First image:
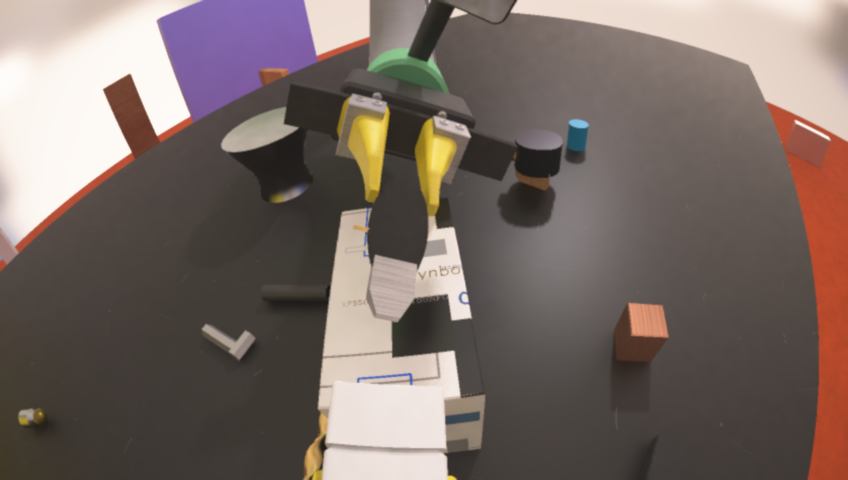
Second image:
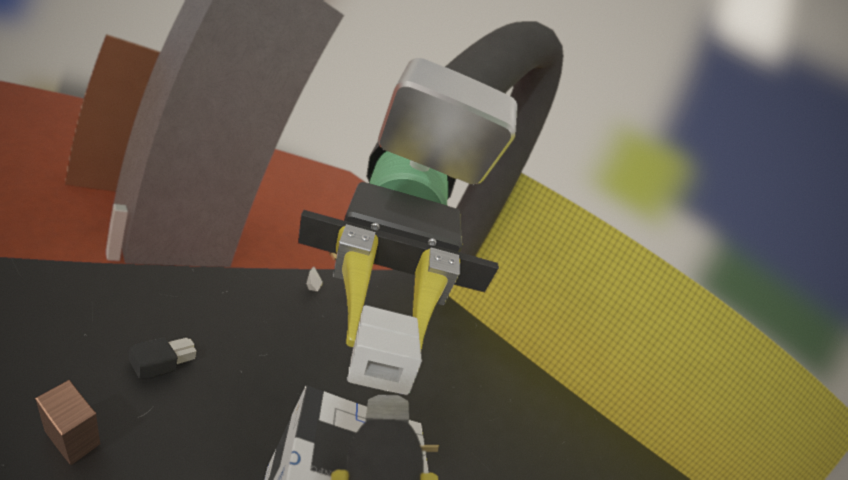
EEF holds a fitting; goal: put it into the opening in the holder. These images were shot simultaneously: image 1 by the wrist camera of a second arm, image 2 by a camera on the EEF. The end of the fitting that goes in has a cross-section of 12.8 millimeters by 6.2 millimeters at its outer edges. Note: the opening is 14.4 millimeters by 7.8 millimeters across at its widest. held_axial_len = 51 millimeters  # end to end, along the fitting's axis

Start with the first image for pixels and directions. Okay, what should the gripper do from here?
Tilt the fitting's tail end 3° to the left and 12° further from the camera, pivoting on its tip. Twist it 13° clockwise, as seen from its tail end. Shift the fitting 0.0012 m to the right and 0.0054 m further from the camera. Then slide it straight in.

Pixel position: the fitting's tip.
(387, 317)

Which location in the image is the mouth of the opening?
(387, 399)

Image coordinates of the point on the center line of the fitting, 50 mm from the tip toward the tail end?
(404, 187)

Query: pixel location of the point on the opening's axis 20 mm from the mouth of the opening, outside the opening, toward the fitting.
(390, 335)

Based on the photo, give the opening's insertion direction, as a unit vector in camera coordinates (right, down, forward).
[0.02, 0.68, -0.74]

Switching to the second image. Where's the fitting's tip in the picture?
(388, 399)

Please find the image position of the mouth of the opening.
(383, 371)

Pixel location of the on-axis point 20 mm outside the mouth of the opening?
(381, 405)

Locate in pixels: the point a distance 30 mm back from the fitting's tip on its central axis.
(385, 452)

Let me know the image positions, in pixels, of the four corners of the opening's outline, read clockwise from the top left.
(368, 360), (403, 368), (398, 382), (363, 374)

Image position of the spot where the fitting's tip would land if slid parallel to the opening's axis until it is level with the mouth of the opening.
(389, 362)

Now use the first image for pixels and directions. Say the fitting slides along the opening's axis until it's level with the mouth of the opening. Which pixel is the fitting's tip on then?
(383, 391)

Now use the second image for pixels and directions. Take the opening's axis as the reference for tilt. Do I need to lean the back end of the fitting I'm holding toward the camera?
No.
